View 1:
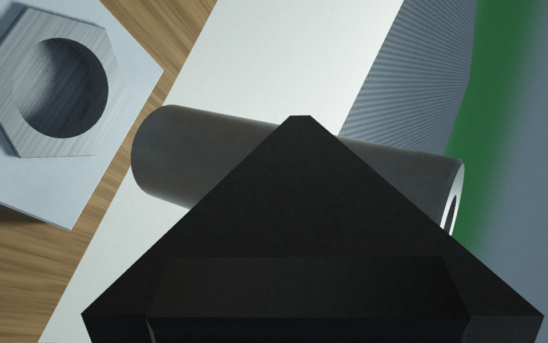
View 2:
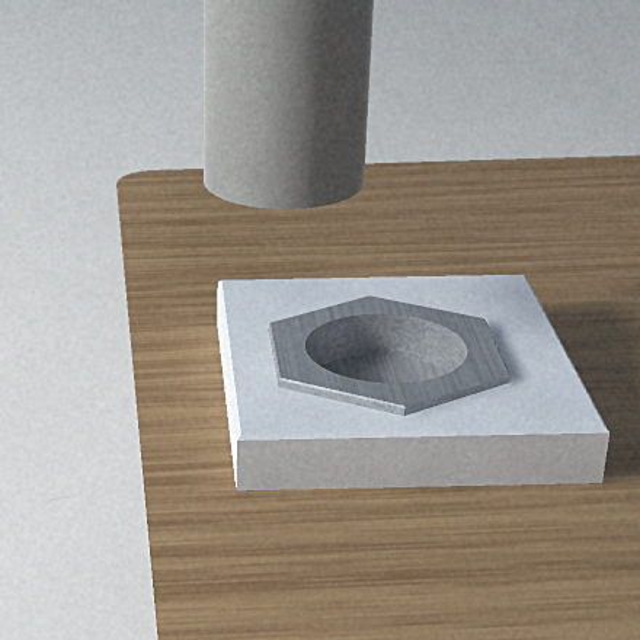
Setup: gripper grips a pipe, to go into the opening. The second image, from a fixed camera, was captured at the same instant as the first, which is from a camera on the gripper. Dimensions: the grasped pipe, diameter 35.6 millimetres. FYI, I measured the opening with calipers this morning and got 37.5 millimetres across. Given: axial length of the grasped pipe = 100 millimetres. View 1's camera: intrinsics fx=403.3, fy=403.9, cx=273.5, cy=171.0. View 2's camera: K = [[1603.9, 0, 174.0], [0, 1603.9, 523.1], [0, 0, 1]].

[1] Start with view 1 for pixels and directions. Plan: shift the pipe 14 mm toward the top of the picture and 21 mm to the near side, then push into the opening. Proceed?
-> Yes. It's already straight, so go ahead.
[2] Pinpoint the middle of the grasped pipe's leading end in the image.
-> (169, 151)
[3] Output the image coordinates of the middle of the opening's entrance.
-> (65, 89)
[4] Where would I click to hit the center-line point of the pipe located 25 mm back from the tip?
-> (220, 165)
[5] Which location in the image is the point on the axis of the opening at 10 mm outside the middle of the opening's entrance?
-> (81, 92)
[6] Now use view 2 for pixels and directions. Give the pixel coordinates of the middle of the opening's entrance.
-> (385, 347)
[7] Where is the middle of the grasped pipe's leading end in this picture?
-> (283, 180)
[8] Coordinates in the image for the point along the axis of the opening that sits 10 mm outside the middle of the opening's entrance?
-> (388, 307)
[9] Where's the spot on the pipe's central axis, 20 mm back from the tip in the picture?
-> (285, 91)
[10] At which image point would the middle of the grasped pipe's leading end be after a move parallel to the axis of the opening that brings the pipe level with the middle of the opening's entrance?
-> (279, 339)
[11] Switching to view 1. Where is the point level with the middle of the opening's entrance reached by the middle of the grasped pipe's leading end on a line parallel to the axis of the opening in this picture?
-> (104, 134)
